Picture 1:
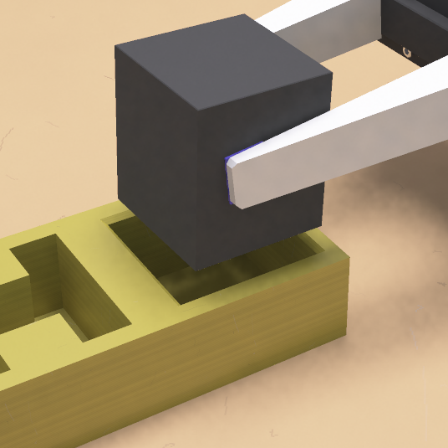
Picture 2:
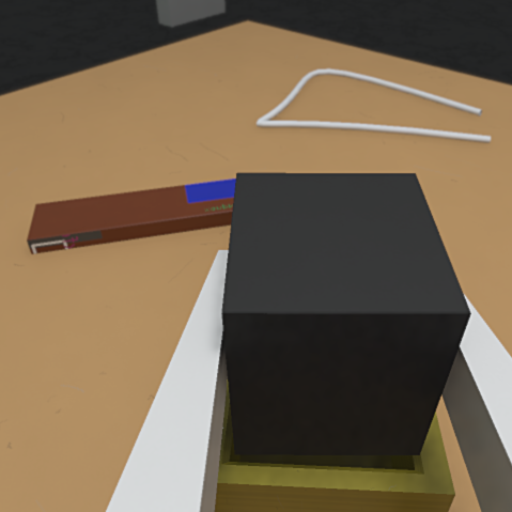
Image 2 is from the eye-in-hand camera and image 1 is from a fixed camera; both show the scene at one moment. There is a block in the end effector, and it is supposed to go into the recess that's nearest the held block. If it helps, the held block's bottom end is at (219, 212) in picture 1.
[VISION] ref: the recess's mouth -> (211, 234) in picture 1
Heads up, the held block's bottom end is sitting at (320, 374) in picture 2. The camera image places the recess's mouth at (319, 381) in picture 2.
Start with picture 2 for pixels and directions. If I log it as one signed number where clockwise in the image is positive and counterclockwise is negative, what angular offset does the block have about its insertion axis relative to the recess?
-2.7°
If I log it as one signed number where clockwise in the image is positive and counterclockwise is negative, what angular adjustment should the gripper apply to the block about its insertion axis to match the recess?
2.7°
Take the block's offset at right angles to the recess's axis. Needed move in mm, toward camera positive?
-3.2 mm
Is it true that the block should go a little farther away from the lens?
Yes
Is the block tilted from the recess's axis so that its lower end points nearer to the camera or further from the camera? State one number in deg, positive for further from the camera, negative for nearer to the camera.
2.6
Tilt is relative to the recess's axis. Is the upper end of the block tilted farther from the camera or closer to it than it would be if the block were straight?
closer
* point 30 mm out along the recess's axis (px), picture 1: (209, 162)
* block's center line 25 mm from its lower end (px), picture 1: (220, 150)
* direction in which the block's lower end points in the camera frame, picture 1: [-0.07, 0.85, 0.52]
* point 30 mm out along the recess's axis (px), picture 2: (324, 319)
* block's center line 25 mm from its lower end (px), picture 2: (325, 323)
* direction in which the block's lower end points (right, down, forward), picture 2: [0.00, 0.79, 0.61]
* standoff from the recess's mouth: 8.3 mm
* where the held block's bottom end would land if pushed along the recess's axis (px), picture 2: (319, 390)
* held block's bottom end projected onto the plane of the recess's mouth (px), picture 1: (219, 232)
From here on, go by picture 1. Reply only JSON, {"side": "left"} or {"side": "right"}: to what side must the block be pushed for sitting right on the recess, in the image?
{"side": "left"}
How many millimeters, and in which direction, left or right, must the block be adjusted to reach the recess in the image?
2.8 mm, left
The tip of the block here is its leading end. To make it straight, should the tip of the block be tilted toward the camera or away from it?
The tip should be tilted 1.5° away from the camera.
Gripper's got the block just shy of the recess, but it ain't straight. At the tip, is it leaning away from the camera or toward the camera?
Toward
